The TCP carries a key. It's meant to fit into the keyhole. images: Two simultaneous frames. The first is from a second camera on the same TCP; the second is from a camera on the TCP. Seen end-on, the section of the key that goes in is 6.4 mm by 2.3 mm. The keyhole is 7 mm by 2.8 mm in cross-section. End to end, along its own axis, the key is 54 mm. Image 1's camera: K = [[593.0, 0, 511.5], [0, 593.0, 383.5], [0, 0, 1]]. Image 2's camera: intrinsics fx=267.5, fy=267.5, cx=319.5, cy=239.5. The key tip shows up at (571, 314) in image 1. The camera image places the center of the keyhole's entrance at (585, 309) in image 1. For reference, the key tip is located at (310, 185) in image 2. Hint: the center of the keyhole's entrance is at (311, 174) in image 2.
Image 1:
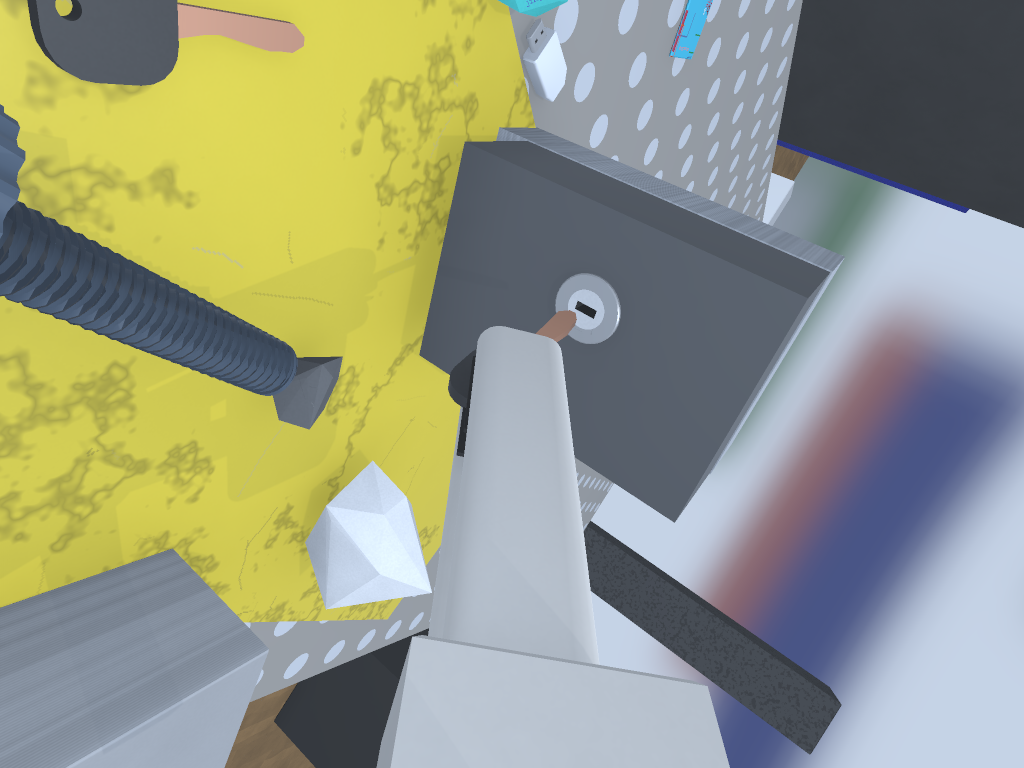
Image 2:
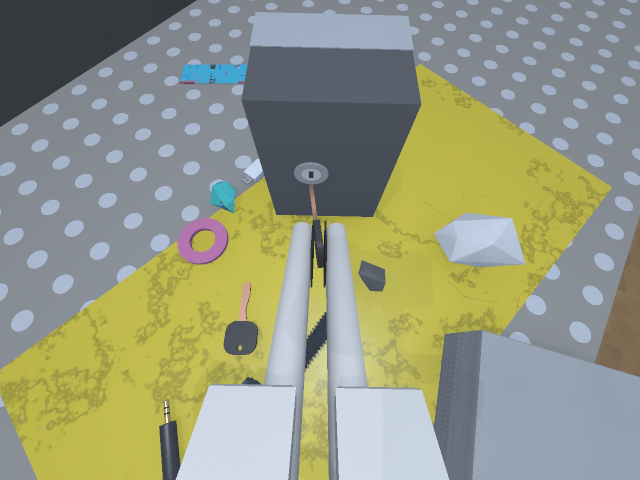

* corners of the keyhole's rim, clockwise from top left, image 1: (577, 300), (597, 310), (593, 319), (574, 308)
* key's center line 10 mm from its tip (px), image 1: (557, 329)
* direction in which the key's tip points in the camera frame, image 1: [0.47, -0.49, 0.73]
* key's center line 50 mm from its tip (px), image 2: (320, 257)
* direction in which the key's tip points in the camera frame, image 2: [-0.12, -0.86, 0.50]
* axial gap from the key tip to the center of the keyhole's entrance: 8 mm
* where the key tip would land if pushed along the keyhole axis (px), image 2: (311, 175)
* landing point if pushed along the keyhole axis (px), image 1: (583, 308)

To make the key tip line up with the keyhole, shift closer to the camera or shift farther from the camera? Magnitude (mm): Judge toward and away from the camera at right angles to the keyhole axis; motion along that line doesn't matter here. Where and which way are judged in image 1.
0 mm

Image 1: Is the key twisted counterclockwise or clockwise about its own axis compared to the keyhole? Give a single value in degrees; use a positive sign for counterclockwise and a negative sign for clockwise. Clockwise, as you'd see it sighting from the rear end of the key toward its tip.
0

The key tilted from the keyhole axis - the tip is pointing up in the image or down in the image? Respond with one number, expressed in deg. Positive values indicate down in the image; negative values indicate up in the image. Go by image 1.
-11

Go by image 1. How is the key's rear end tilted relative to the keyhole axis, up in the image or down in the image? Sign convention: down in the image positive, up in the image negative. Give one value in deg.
+11
